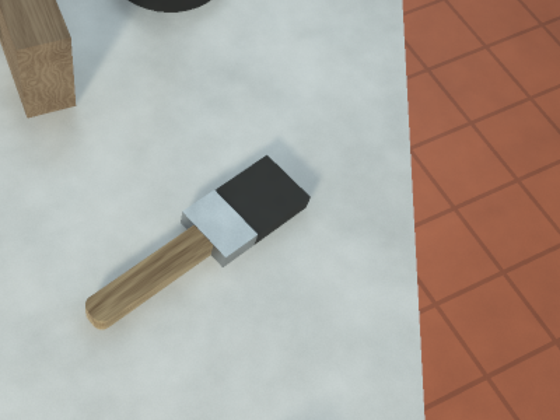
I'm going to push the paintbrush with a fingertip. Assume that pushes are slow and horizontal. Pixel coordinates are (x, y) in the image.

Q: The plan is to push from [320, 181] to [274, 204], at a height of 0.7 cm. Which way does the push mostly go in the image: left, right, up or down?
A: left

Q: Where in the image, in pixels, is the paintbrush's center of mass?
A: [208, 235]

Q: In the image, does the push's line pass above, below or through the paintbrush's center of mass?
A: Through it

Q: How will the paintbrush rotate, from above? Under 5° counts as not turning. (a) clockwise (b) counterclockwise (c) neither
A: c
